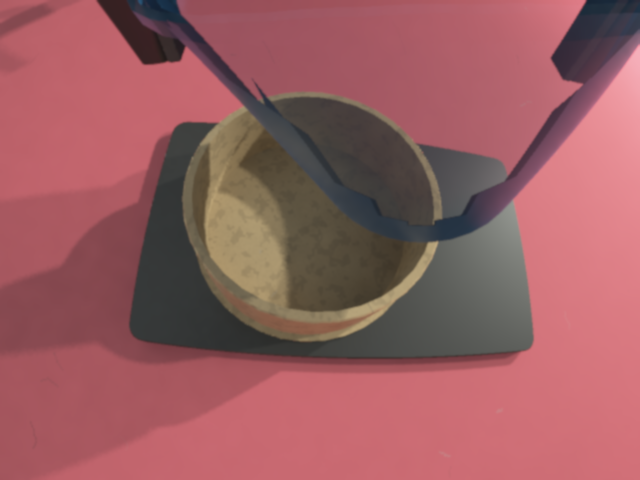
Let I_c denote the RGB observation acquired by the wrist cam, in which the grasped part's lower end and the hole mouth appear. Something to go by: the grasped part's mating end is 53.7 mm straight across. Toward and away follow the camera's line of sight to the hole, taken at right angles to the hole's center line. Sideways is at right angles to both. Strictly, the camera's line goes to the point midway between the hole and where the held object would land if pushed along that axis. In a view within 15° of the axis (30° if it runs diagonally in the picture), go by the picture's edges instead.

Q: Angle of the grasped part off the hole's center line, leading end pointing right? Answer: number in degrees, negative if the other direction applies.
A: +19
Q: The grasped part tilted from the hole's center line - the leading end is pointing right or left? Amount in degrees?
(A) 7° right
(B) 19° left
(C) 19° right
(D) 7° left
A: C
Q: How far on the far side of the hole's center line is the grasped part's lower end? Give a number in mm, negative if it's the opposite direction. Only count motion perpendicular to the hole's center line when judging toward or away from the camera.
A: +16
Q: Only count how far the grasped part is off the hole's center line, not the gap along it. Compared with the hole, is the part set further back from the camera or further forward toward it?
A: Further back
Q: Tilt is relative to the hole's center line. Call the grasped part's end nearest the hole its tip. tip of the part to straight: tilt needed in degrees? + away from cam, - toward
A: -11°
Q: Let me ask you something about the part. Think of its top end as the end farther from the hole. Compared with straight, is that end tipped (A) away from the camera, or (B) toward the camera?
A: B
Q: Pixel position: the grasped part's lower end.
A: [419, 140]
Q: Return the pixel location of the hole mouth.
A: [317, 186]
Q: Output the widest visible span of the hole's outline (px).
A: 243 px
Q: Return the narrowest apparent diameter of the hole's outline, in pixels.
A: 212 px
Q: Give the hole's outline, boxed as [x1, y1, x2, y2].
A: [192, 96, 433, 311]
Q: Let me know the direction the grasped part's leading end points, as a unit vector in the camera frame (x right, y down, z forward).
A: [0.25, 0.33, 0.91]
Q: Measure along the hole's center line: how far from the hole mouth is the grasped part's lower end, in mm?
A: 15 mm
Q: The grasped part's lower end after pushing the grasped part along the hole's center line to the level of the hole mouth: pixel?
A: [400, 172]
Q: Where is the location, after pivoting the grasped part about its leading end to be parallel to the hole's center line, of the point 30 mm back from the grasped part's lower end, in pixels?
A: [472, 50]
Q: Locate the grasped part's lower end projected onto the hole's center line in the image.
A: [325, 152]
